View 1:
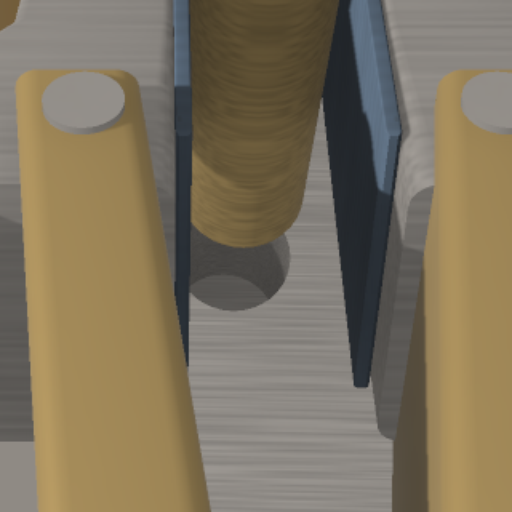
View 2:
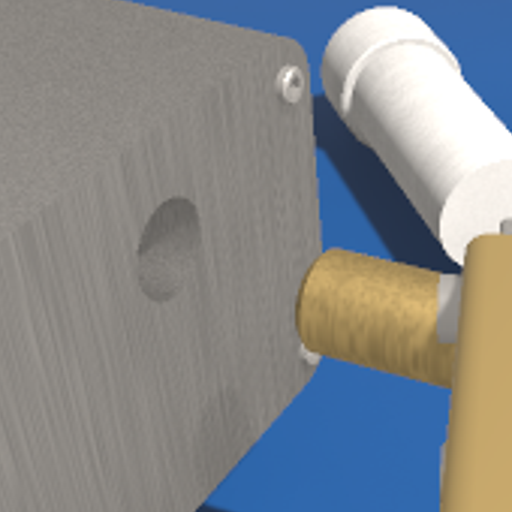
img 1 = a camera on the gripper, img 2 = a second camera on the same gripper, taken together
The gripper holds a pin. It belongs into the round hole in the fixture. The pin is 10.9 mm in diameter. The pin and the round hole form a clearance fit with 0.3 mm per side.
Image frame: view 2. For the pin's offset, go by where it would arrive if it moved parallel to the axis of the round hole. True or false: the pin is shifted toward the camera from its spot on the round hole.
True

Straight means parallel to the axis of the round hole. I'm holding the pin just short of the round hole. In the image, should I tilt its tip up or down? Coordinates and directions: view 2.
Up

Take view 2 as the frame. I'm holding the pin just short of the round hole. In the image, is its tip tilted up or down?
Down

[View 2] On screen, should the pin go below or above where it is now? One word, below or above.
above
